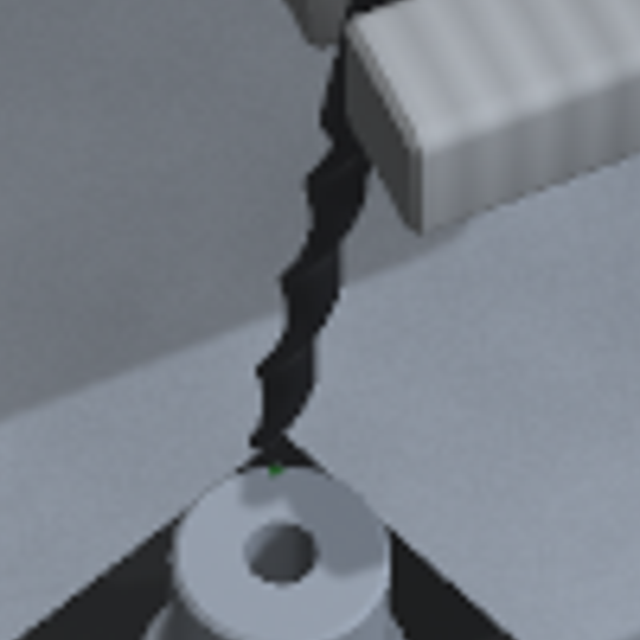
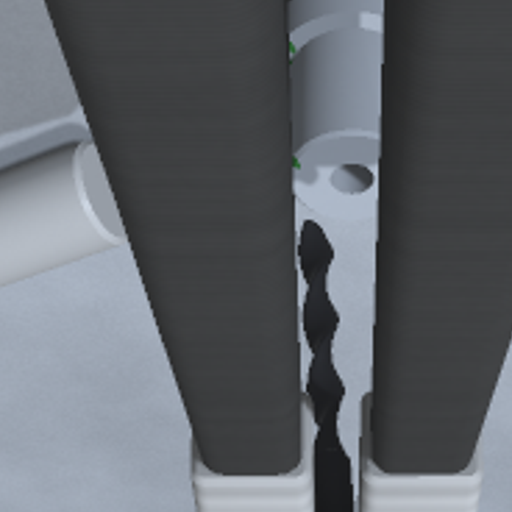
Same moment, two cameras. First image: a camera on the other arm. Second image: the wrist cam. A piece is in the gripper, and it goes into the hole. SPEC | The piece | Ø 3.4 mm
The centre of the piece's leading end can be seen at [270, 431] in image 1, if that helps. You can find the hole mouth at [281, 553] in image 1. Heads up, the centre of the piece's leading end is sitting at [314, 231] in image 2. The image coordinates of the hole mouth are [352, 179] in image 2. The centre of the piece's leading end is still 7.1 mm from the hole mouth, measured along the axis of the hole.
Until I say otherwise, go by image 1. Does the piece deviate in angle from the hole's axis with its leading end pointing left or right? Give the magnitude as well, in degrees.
7° left

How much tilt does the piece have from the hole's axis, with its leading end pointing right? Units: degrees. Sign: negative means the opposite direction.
-7

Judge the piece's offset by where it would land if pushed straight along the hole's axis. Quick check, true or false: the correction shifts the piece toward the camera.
True

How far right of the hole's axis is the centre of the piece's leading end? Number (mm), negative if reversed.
-1

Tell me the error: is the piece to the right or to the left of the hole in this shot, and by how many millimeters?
To the left, 1 millimeter
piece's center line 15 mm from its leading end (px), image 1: [311, 275]
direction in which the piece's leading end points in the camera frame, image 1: [-0.12, 0.44, 0.89]
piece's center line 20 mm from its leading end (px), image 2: [325, 389]
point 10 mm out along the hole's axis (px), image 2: [352, 259]
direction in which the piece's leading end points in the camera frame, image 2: [-0.04, -0.83, 0.56]
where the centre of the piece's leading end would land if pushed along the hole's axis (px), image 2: [315, 174]
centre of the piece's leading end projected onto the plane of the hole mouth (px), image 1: [267, 501]

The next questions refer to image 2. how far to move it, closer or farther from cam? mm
farther, 1 mm

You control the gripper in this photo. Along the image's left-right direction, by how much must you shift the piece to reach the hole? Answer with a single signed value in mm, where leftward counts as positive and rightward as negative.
-4 mm
